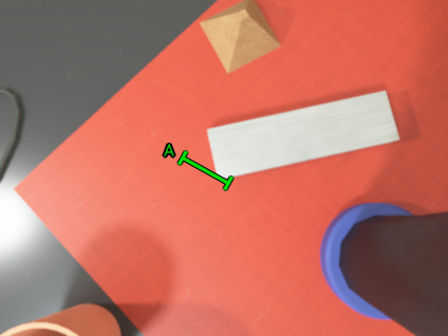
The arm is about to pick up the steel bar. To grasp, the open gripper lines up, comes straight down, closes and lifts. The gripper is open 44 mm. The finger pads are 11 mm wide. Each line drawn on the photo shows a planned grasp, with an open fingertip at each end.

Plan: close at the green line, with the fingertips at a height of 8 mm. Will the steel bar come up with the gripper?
No
